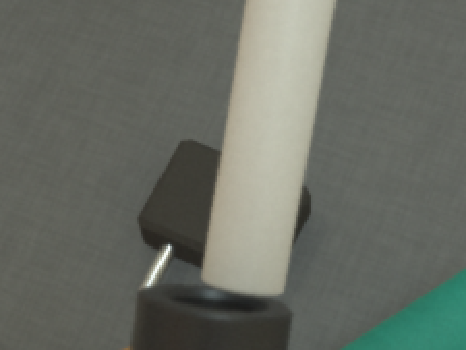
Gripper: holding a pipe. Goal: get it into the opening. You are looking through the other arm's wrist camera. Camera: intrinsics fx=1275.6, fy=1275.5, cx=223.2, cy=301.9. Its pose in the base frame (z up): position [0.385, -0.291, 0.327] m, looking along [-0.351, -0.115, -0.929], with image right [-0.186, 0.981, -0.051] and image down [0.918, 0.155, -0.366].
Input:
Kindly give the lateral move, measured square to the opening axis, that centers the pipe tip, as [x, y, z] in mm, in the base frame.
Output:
[3.6, -2.0, 5.9]
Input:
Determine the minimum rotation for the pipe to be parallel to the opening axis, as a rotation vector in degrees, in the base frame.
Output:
[1, -2, 2]
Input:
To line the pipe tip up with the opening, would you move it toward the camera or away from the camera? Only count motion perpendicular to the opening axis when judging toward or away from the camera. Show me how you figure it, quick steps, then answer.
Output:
Tip at (242, 284), opening at (215, 299)
Gap along the axis ≈ 1.1 mm
Pushed straight in, it lands at (241, 293)
Its miss has a component of 9.9 px away from the camera
Scale that way ≈ 1.49 px/mm
Offset = 9.9 / 1.49 = 6.6 mm
Answer: toward
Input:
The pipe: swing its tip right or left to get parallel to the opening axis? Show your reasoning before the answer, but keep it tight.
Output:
Tip at (242, 284)
20 mm back along its center line: (271, 115)
If it were straight, that would be at (265, 114)
The difference has a component of 5.4 px right
At about 8.7 px/mm, that's 5.4 / 8.7 = 0.6 mm
Its tail end leans asin(0.6 / 20) = 2° that way, so its tip points left
Answer: right
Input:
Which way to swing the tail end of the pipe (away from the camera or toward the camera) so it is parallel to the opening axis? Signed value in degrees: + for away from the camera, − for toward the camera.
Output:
2
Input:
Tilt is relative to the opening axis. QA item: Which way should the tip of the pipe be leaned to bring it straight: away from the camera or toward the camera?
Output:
The tip should be leaned 2° toward the camera.
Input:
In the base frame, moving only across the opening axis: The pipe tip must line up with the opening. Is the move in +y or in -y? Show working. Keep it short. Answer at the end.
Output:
Move right ≈ -2.8 mm, along [-0.06, 0.99, -0.10]
Move away from the camera ≈ -6.6 mm, along [-0.51, -0.11, -0.85]
y: -2.8 × 0.99 + -6.6 × -0.11 = -2.0 mm
Answer: -y
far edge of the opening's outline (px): (217, 291)
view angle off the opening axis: 80°
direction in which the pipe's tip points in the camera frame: [-0.16, 0.96, 0.22]
